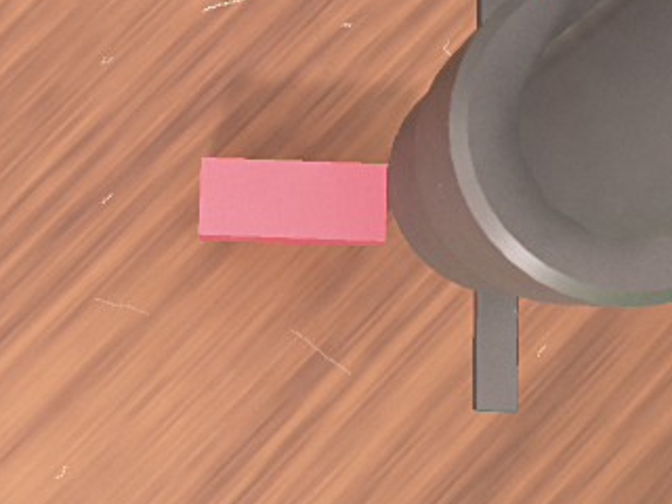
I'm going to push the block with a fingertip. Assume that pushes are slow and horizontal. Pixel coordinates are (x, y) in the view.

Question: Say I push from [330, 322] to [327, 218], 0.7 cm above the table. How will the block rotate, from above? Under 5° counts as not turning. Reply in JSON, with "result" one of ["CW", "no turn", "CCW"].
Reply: {"result": "CCW"}
